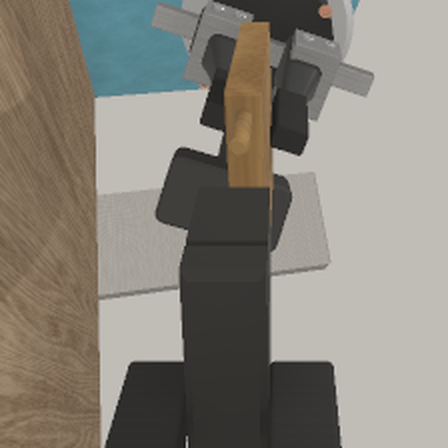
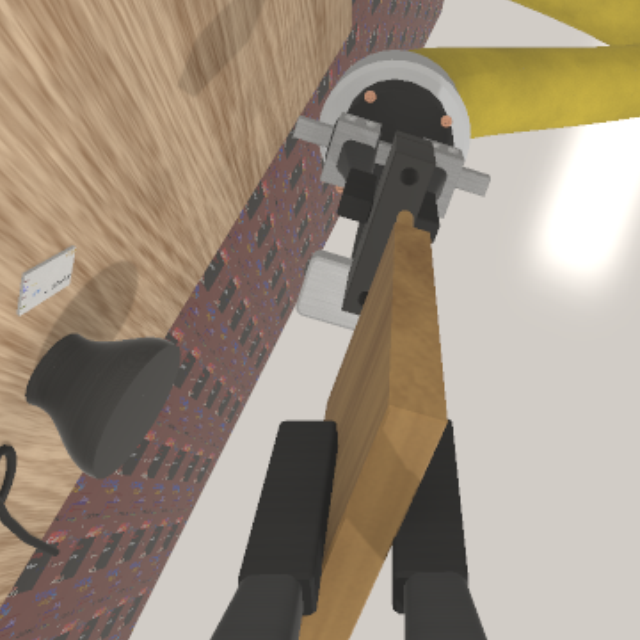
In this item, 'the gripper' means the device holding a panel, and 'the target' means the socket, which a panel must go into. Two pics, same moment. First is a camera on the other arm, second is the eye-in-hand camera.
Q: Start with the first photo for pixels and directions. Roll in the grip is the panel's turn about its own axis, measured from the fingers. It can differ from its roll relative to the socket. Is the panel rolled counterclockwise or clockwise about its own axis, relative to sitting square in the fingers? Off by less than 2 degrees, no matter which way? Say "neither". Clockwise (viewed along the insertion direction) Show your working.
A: Across its tip, its midline runs from (232, 236) to (251, 235)
Square in the fingers, that would run from (233, 233) to (251, 238)
So it's rolled about 20° clockwise
So: Clockwise

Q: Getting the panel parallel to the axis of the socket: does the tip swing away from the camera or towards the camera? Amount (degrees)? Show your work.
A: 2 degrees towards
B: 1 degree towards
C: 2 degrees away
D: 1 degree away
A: Tip at (242, 236)
50 mm back along its center line: (254, 129)
If it were straight, that would be at (252, 134)
The difference has a component of 5.2 px towards the camera
At about 3.27 px/mm, that's 5.2 / 3.27 = 1.6 mm
Its rear end leans asin(1.6 / 50) = 2° that way, so its tip points away from the camera
So: A

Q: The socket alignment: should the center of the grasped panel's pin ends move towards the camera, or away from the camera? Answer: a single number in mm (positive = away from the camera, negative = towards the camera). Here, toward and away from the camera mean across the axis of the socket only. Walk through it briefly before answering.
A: Tip at (242, 236), socket at (237, 315)
Gap along the axis ≈ 19.0 mm
Pushed straight in, it lands at (235, 296)
Its miss has a component of 18.2 px towards the camera
Scale that way ≈ 4.65 px/mm
Offset = 18.2 / 4.65 = 3.9 mm
So: 3.9

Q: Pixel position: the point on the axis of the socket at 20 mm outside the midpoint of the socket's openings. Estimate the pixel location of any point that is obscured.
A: (244, 249)

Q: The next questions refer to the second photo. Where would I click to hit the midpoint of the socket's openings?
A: (387, 239)

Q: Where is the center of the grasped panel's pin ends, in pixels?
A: (379, 284)

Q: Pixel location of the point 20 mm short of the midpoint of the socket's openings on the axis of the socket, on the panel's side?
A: (384, 273)

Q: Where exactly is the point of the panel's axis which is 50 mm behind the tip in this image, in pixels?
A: (367, 438)

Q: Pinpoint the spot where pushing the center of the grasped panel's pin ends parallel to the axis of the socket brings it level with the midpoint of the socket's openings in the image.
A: (382, 251)

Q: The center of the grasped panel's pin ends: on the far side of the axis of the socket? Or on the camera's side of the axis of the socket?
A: Far side
